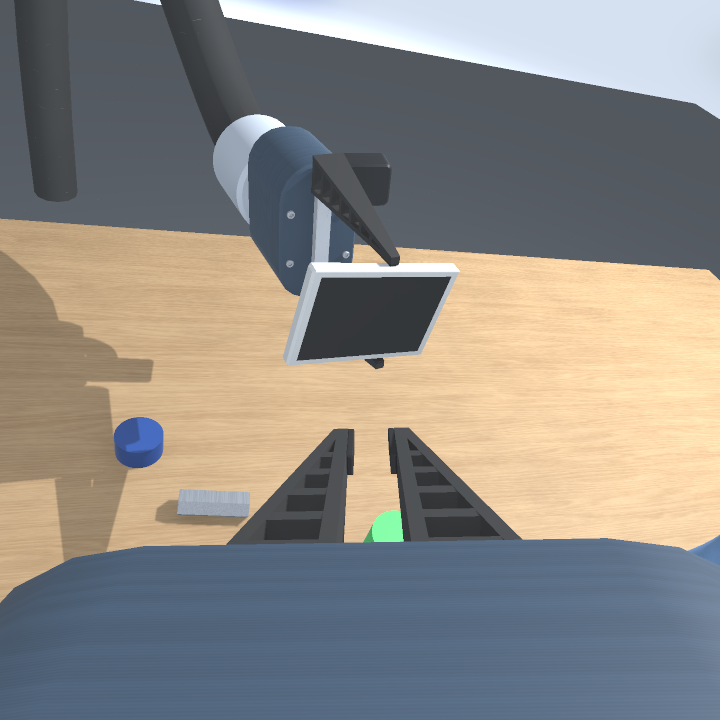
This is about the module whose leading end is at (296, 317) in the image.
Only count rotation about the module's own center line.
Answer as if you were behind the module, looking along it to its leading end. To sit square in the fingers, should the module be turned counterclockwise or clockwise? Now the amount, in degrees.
5 degrees clockwise
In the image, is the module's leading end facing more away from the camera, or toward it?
toward
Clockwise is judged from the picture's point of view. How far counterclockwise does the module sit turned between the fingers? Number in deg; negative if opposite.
-5
